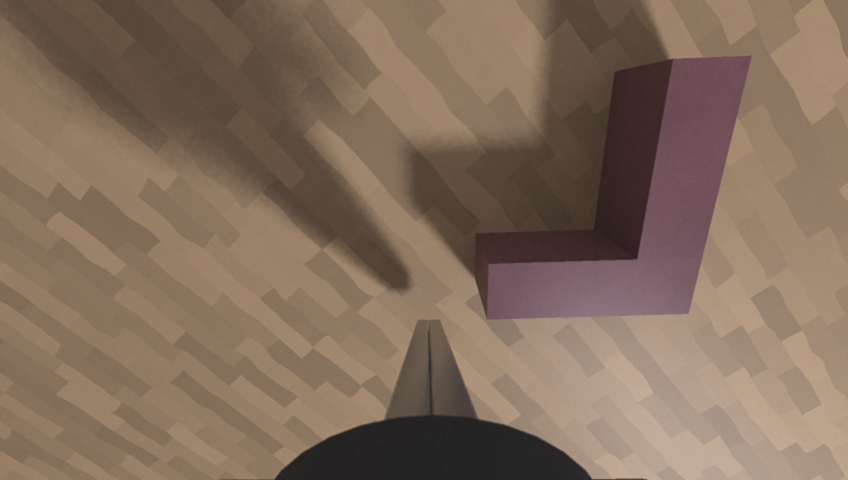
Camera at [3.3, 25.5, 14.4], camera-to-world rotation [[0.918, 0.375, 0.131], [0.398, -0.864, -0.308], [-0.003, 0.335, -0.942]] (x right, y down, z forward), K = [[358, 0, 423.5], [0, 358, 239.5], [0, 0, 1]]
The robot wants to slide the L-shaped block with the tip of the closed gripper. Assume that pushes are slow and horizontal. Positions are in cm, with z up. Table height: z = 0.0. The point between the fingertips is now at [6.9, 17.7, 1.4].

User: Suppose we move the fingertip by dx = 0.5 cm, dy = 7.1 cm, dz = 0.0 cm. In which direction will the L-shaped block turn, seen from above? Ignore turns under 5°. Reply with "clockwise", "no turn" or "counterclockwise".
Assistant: clockwise

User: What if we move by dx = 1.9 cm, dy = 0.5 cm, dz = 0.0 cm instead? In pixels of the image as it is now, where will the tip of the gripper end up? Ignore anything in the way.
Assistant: [473, 333]

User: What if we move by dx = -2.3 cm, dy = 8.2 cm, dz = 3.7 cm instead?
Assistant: [477, 122]
